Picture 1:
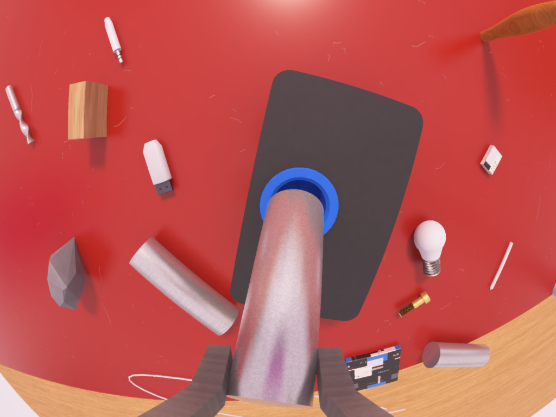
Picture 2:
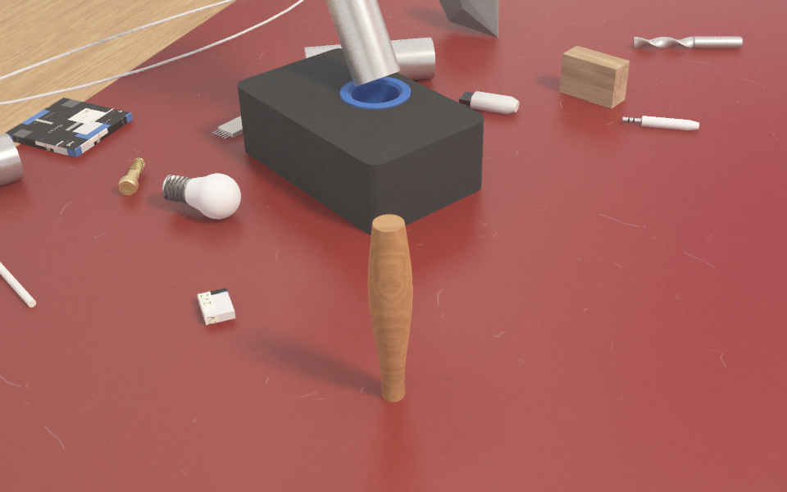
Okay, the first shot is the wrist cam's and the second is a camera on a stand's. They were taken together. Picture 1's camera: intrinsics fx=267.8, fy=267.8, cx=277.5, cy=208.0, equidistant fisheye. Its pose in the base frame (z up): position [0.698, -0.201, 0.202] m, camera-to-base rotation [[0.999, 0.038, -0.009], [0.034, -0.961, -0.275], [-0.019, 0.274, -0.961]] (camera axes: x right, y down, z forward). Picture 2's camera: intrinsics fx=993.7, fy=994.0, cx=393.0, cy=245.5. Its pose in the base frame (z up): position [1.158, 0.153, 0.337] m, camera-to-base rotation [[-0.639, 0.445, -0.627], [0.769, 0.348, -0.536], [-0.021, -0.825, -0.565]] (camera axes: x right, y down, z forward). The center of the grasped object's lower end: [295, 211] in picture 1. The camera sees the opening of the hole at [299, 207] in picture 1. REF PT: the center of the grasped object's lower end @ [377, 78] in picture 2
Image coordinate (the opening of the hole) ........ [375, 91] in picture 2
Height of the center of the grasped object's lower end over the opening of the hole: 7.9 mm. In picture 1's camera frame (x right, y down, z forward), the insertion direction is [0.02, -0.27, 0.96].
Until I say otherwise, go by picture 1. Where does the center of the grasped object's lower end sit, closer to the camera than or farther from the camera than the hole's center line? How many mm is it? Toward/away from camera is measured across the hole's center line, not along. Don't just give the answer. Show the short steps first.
Picture 1: tip at [295, 211], hole at [299, 207]
Picture 2: tip at [377, 78], hole at [375, 91]
Let g be the gap along the axis, d the offset away from picture 1's camera, and s the offset to the right in picture 1
s ≈ -2.8 mm
In picture 1 it looks 1.5 mm out along the axis: 0.28 g + 0.96 d + 0.03 s = 1.5
In picture 2 it looks 8.1 mm out along the axis: 0.9 g + 0.2 d - 0.38 s = 8.1
Solving: g = 8.0 mm, d = -0.7 mm
Final answer: closer, 0.7 mm
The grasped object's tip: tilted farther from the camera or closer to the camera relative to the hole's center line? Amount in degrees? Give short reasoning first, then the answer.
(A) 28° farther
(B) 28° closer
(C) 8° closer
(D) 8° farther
If it were straight, the grasped object would be seen about 17° from end-on
It's seen about 45° from end-on
Its back end leans 45 - 17 = 28° farther from the camera, so its tip points closer to the camera
Final answer: B
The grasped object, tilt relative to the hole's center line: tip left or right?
right
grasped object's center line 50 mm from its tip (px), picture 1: [285, 291]
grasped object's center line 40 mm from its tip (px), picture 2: [357, 19]
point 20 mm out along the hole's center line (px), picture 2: [374, 62]
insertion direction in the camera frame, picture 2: [0.02, 0.83, 0.56]
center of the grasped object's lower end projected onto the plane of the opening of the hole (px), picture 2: [378, 89]
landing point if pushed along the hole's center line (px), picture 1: [294, 207]
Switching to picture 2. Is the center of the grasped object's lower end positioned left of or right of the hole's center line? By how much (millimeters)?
right, 1.9 mm
